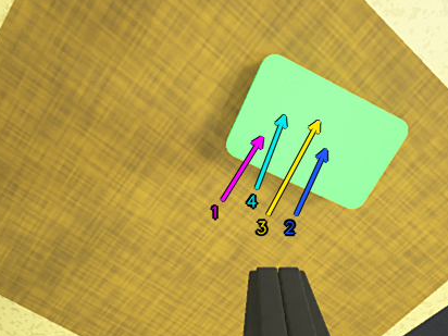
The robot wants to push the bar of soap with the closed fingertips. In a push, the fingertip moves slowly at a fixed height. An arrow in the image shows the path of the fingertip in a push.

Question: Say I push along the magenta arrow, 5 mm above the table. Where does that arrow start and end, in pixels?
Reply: From (222, 199) to (261, 138)

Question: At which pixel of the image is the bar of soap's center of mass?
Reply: (312, 134)

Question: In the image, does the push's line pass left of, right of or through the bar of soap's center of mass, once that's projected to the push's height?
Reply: Left of it

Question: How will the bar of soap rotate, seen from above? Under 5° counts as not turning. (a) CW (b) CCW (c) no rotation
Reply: a
